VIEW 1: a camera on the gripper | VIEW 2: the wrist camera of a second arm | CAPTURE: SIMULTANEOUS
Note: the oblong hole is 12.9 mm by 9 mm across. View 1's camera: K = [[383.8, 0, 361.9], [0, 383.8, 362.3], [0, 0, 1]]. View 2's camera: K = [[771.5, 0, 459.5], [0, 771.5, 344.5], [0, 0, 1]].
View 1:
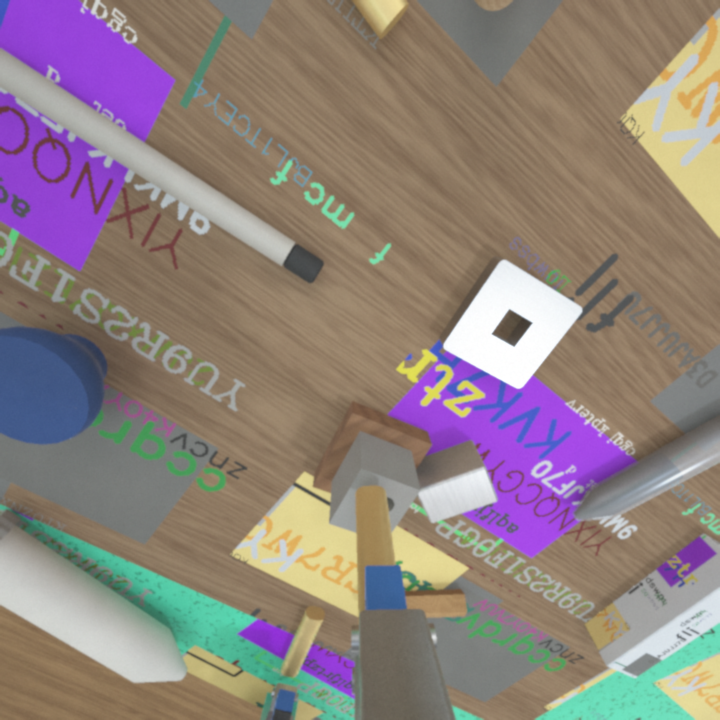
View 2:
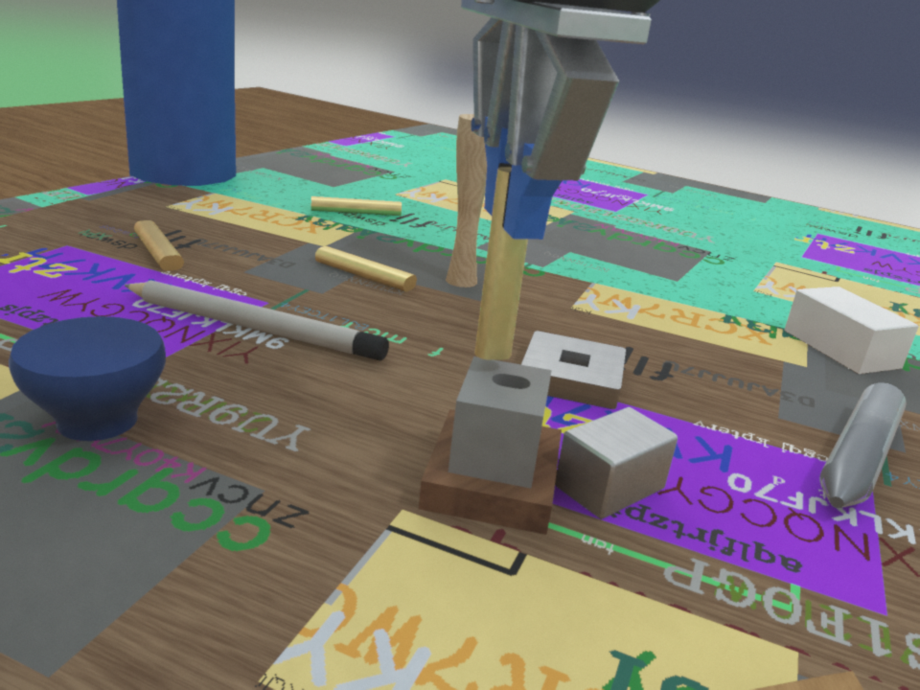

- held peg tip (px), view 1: [370, 494]

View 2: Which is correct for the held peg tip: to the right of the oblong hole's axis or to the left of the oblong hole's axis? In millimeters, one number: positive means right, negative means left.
-7

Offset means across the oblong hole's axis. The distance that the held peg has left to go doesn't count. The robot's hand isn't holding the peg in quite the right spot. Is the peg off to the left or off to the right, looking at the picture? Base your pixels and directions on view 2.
It's off to the left.
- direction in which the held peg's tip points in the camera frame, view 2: [-0.11, 0.91, 0.41]
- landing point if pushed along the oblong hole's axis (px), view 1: [370, 485]
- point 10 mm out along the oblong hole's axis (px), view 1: [381, 522]

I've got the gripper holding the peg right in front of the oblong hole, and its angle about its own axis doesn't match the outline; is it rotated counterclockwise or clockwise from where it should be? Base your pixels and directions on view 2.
It's rotated 25° counterclockwise from where it should be.
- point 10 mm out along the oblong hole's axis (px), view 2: [515, 354]
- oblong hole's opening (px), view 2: [511, 381]

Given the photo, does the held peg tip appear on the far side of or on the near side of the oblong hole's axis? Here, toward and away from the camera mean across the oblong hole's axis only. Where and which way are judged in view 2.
far side

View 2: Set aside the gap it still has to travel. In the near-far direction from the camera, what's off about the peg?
It's too far from the camera.
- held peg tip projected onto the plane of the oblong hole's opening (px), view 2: [491, 367]
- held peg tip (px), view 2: [492, 354]
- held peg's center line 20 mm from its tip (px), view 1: [374, 534]

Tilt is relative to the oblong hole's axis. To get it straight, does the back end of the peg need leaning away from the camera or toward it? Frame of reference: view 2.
Toward the camera
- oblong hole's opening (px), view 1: [379, 503]
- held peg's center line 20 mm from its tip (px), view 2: [500, 298]

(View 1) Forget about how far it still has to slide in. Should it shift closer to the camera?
No

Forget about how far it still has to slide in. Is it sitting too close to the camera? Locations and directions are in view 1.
Yes
